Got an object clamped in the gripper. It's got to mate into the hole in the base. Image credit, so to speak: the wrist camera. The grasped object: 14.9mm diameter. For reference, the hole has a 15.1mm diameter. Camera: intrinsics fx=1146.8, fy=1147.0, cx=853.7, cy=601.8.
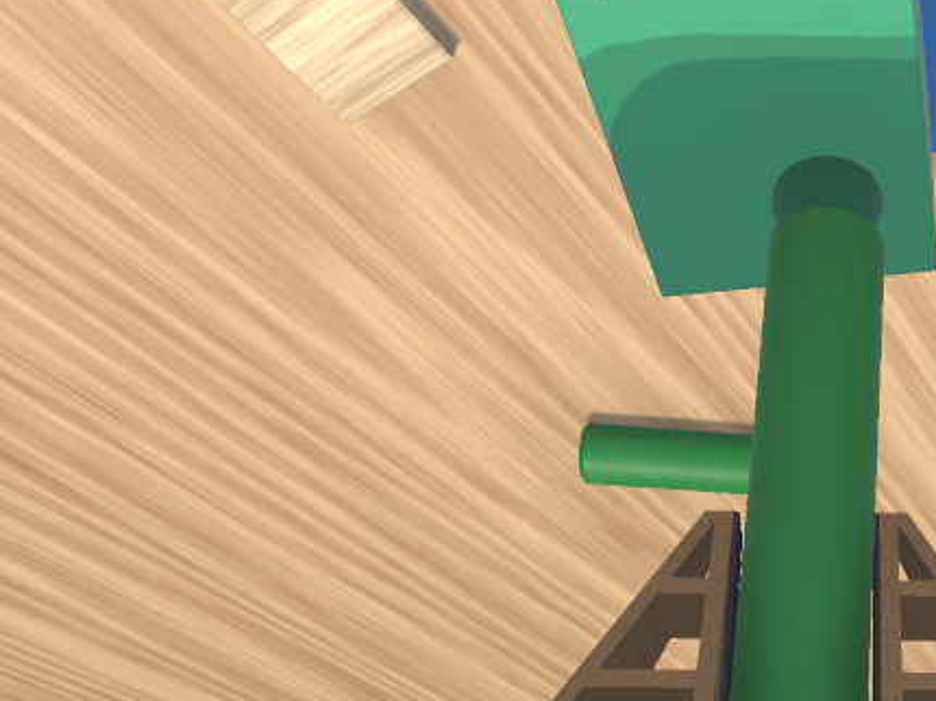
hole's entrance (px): (827, 204)
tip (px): (827, 239)
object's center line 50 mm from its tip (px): (805, 598)
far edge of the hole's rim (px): (826, 248)
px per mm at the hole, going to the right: 7.4
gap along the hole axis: 10 mm
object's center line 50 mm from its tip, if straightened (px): (819, 561)
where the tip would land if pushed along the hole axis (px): (828, 190)
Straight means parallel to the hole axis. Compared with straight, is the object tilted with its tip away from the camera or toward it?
It's tilted with its tip toward the camera.
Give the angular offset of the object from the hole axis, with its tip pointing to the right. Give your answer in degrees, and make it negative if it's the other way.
2
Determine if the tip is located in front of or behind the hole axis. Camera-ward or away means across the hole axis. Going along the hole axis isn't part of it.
in front
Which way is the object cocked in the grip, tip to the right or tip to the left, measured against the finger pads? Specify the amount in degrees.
right, 2°
